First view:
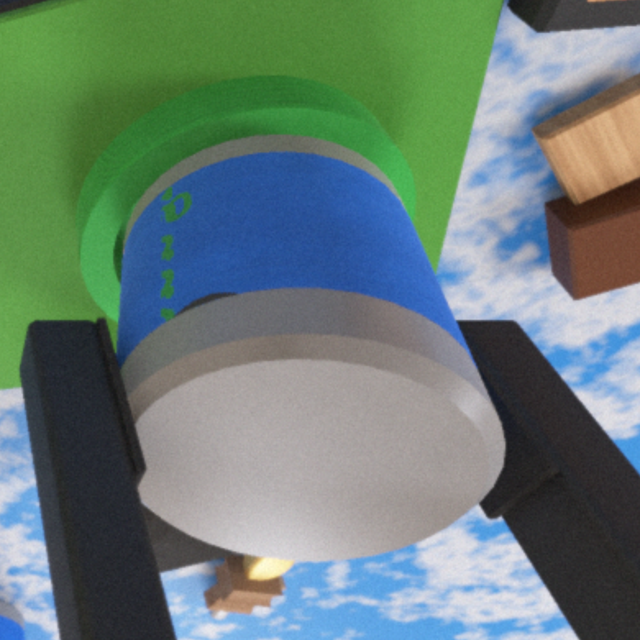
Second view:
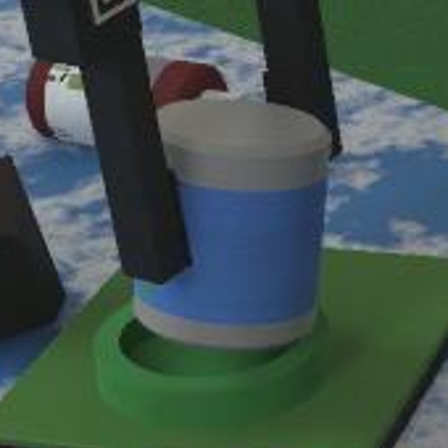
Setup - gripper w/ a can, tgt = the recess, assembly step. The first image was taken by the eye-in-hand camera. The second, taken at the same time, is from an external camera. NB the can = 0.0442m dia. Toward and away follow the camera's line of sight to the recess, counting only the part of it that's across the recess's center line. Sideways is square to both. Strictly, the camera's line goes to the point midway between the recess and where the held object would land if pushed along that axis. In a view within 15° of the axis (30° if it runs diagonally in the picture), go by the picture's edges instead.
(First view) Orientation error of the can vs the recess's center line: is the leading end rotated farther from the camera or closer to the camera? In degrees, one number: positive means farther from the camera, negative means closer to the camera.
+8

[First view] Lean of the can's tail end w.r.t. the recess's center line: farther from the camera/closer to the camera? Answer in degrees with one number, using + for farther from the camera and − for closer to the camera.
-8

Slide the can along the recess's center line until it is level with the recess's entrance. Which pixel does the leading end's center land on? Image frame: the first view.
(247, 225)

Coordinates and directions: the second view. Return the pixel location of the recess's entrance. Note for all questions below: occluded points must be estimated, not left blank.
(210, 332)

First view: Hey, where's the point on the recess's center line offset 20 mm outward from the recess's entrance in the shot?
(268, 323)

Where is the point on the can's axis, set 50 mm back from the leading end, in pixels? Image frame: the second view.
(238, 123)

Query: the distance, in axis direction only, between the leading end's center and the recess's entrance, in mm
4.5 mm

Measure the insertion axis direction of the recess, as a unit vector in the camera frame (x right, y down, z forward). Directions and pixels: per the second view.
[0.10, 0.90, 0.43]

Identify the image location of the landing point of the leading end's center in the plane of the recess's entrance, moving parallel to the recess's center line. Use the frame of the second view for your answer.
(225, 337)

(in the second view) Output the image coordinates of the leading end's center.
(223, 321)

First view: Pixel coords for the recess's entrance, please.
(238, 245)

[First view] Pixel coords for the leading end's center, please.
(254, 241)

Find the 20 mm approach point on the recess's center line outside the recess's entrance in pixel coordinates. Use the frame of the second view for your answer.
(202, 259)

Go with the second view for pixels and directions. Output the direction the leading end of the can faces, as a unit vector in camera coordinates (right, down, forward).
[-0.07, 0.94, 0.33]

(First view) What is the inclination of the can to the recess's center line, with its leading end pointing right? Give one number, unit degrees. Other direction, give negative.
+7

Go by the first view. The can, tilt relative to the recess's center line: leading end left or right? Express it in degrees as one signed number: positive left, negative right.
-7

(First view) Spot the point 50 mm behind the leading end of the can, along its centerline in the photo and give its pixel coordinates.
(290, 470)

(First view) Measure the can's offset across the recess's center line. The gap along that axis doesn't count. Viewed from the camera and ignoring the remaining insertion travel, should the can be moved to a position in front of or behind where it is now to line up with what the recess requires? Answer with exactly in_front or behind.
behind

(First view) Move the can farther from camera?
Yes
